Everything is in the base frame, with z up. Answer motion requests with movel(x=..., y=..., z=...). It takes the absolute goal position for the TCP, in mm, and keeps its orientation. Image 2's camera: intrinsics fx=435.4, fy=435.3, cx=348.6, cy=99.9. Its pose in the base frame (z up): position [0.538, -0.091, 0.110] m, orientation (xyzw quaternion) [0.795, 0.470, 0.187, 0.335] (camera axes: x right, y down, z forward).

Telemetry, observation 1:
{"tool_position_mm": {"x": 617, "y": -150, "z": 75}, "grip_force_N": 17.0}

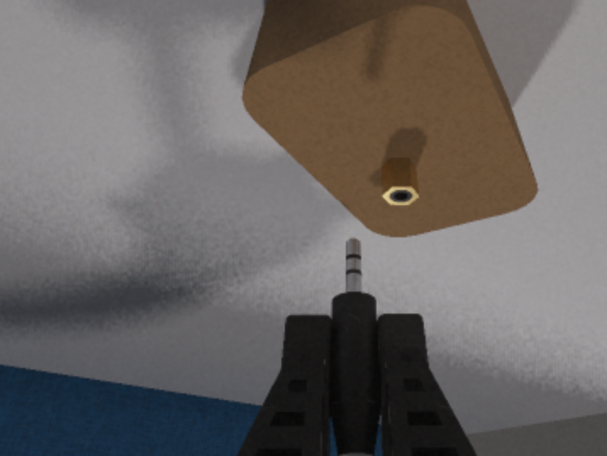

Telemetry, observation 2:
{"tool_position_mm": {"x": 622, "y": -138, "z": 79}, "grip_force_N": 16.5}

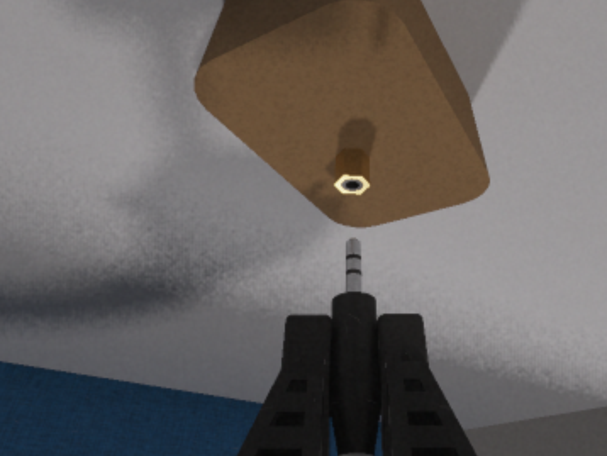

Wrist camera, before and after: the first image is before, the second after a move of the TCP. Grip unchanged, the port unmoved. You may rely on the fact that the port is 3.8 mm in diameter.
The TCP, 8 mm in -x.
movel(x=614, y=-138, z=79)
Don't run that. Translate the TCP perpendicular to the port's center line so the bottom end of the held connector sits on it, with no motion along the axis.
movel(x=625, y=-140, z=79)
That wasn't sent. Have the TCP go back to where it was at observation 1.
movel(x=617, y=-150, z=75)
